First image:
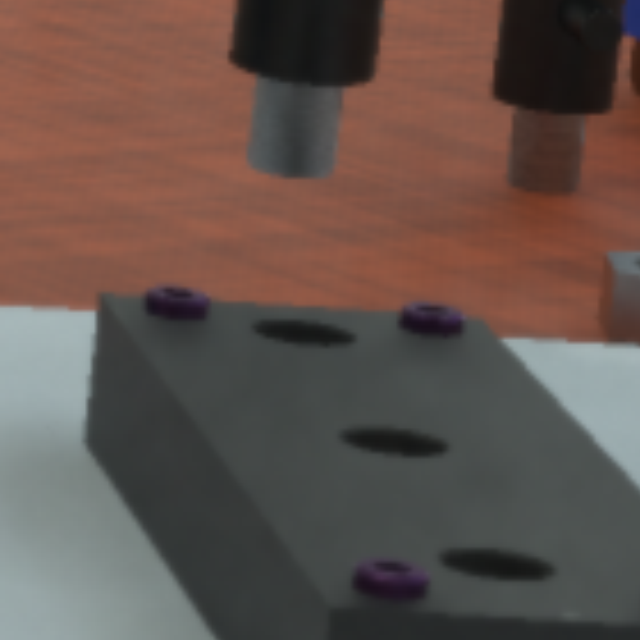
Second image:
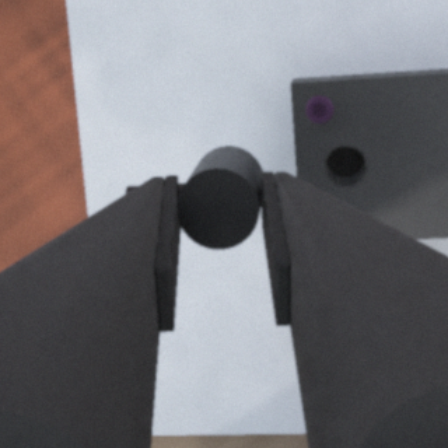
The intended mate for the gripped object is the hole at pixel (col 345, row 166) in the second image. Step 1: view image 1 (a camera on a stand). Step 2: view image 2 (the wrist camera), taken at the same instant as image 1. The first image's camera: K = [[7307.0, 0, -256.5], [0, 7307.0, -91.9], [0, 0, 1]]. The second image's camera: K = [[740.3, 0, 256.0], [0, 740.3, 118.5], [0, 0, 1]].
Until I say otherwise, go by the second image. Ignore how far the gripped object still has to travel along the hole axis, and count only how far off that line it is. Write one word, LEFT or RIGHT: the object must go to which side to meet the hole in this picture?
RIGHT
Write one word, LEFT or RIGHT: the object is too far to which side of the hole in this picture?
LEFT
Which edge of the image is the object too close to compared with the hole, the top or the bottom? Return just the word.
top
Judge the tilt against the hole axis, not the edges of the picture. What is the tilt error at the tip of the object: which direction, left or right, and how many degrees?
Left, 3°
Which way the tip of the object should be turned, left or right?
It should be turned to the right.
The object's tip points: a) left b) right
a
